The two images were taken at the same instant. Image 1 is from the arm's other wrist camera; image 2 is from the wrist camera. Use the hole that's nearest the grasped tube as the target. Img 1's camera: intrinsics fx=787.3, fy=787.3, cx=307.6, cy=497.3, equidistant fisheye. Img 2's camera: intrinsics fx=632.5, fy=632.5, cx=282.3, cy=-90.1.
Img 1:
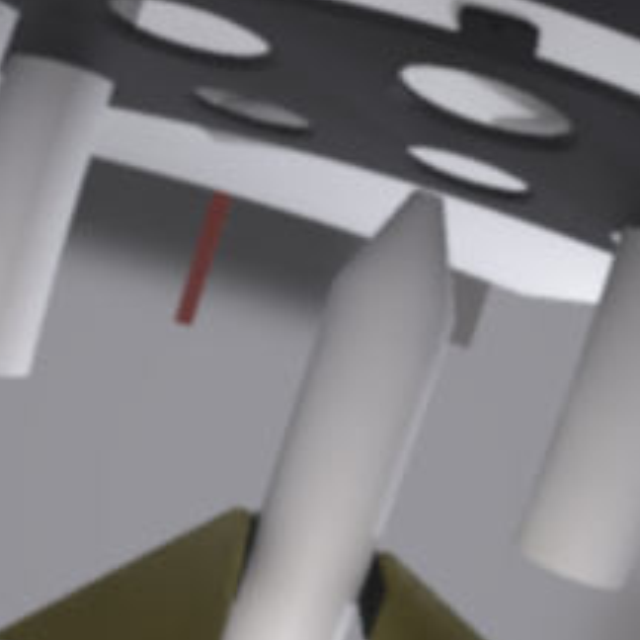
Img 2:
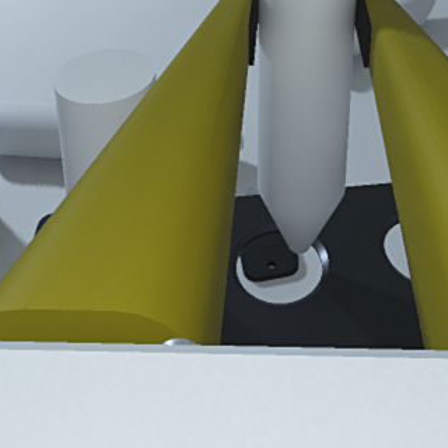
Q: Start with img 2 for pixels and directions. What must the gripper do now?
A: Move the grasped tube 6.5 mm to the left. Then slide it straight in.
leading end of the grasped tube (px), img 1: (428, 194)
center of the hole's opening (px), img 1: (465, 175)
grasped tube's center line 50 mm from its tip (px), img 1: (361, 400)
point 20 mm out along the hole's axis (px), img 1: (439, 256)
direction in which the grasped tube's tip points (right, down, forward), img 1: [0.30, -0.92, -0.23]
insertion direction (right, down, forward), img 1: [0.30, -0.92, -0.23]
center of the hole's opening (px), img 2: (279, 261)
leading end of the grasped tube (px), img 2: (299, 245)
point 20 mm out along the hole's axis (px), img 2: (280, 214)
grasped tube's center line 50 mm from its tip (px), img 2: (303, 119)
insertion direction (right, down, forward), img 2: [-0.02, 0.95, 0.31]
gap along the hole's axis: 7.1 mm
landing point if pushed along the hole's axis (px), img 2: (298, 261)
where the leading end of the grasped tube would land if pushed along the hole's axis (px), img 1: (438, 166)
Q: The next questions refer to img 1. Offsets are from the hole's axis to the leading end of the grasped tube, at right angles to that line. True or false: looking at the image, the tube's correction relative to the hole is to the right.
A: True
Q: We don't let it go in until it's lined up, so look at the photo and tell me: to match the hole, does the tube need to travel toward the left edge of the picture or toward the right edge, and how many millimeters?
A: Toward the right edge, 6.5 mm
